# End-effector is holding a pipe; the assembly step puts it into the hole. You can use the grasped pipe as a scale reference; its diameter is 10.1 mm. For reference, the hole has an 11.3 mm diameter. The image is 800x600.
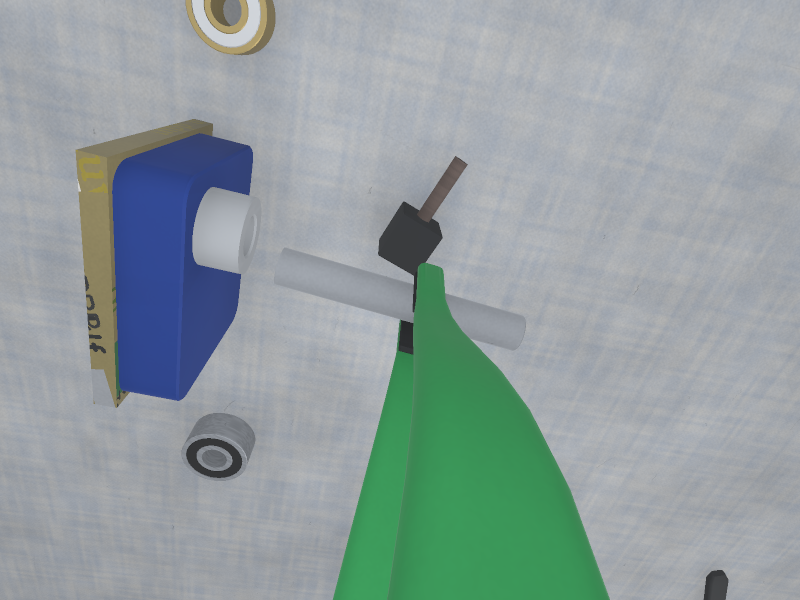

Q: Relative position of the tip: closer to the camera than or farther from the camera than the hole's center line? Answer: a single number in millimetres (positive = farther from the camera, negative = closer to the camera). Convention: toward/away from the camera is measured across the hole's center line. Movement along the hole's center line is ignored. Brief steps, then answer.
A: Tip at [280, 265], hole at [250, 236]
Gap along the axis ≈ 10.7 mm
Pushed straight in, it lands at [239, 256]
Its miss has a component of 7.0 px closer to the camera
Scale that way ≈ 0.87 px/mm
Offset = 7.0 / 0.87 = 8.0 mm
Answer: -8.0

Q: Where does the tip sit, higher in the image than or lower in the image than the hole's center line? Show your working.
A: Tip at [280, 265], hole at [250, 236]
Gap along the axis ≈ 10.7 mm
Pushed straight in, it lands at [239, 256]
Its miss has a component of 22.2 px down in the image
Scale that way ≈ 3.74 px/mm
Offset = 22.2 / 3.74 = 5.9 mm
Answer: Lower

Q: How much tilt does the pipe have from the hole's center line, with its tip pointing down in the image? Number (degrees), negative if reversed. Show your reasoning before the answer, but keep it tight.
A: Tip at [280, 265]
50 mm back along its center line: [460, 317]
If it were straight, that would be at [461, 307]
The difference has a component of 9.8 px down in the image
At about 3.66 px/mm, that's 9.8 / 3.66 = 2.7 mm
Its rear end leans asin(2.7 / 50) = 3° that way, so its tip points up in the image
Answer: -3

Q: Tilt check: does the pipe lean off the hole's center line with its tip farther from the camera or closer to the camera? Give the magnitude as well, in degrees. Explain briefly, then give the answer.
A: If it were straight, the pipe would be seen about 82° from end-on
It's seen about 80° from end-on
Its rear end leans 82 - 80 = 2° closer to the camera, so its tip points farther from the camera
Answer: Farther, 2 deg

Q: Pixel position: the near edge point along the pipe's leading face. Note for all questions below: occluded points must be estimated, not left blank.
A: [276, 265]

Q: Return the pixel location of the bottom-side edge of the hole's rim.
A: [246, 256]

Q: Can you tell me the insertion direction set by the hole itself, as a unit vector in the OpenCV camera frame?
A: [-0.97, -0.22, -0.12]

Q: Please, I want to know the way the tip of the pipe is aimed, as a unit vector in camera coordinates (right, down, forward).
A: [-0.96, -0.27, -0.09]

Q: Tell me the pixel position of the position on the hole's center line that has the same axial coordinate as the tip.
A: [289, 245]
